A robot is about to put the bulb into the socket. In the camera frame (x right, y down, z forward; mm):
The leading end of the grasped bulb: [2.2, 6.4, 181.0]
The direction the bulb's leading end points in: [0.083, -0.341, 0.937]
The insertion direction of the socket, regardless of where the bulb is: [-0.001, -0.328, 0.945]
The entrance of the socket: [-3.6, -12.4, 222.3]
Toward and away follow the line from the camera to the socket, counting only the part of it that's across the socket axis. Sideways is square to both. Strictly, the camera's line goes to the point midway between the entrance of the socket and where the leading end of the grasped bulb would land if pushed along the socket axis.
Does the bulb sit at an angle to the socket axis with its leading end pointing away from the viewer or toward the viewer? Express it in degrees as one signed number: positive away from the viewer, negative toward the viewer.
-1
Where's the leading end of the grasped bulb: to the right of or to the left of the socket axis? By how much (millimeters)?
Right, 5.7 mm
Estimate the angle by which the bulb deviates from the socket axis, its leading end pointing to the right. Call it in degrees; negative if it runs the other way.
5
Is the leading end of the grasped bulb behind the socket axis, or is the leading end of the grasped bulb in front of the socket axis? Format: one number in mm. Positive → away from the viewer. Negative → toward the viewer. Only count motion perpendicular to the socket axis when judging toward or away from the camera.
4.2
